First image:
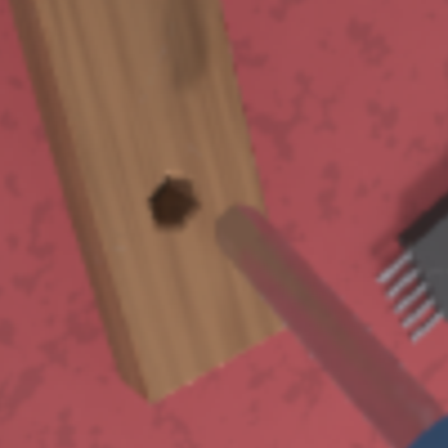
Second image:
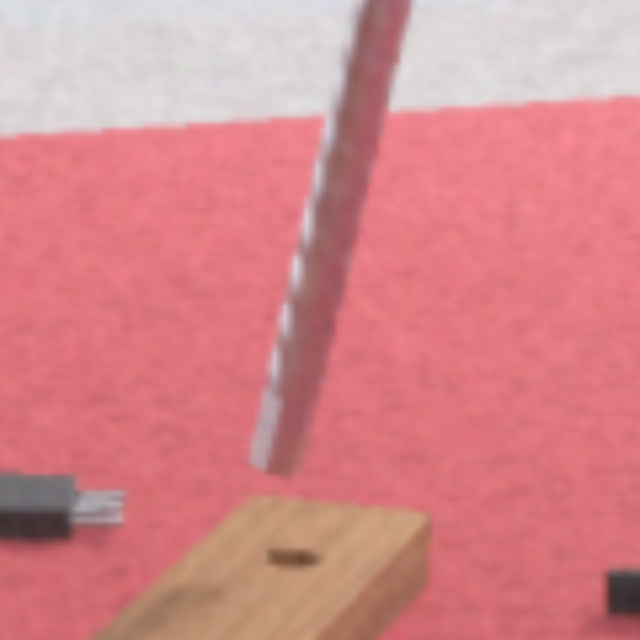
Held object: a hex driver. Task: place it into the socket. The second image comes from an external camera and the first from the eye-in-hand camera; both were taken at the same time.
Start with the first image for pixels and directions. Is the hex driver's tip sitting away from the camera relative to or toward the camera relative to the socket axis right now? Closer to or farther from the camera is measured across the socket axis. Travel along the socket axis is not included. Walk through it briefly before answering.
The first image: tip at (236, 225), socket at (174, 202)
The second image: tip at (274, 469), socket at (290, 558)
Let g be the gap along the axis, d the offset away from the first image's camera, and s the offset downward in the first image
s ≈ -1.6 mm
In the first image it looks 8.4 mm out along the axis: 0.59 g + 0.81 d = 8.4
In the second image it looks 11.1 mm out along the axis: 0.96 g + 0.26 d + 0.11 s = 11.1
Solving: g = 11.1 mm, d = 2.3 mm
Answer: Away
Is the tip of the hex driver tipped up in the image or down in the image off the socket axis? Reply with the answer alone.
Up
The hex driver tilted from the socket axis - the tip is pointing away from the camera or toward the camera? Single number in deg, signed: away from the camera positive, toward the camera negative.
6
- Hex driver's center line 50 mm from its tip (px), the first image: (406, 416)
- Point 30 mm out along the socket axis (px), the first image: (297, 279)
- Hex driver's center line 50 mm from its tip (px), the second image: (364, 81)
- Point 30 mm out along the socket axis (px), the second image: (298, 324)
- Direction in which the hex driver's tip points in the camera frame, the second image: [-0.18, 0.91, 0.38]
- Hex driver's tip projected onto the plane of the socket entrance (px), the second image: (272, 554)
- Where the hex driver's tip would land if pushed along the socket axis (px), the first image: (193, 199)
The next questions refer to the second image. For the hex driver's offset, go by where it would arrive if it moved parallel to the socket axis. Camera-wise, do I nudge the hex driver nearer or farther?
nearer
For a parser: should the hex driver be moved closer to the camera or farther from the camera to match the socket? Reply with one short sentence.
It should be moved closer to the camera.
